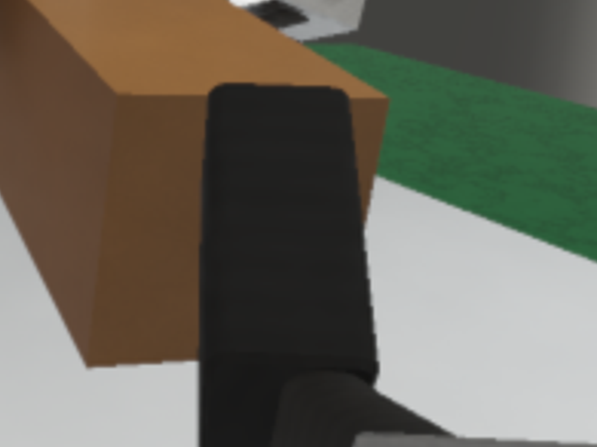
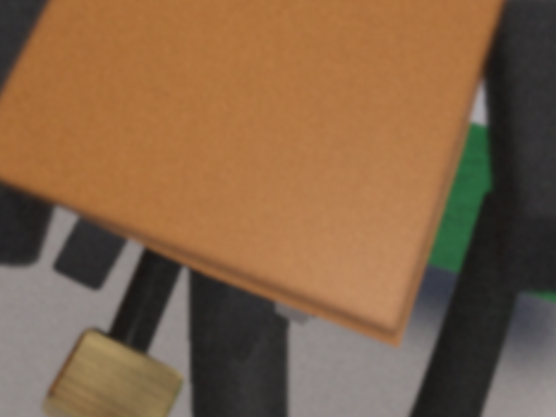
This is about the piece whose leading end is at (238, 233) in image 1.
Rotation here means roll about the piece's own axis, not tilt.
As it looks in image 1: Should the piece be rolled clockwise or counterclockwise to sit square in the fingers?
clockwise
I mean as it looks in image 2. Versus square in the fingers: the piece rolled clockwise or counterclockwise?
clockwise
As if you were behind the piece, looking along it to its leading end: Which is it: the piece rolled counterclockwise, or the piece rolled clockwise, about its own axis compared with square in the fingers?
clockwise
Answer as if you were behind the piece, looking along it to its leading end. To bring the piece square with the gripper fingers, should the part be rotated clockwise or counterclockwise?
counterclockwise
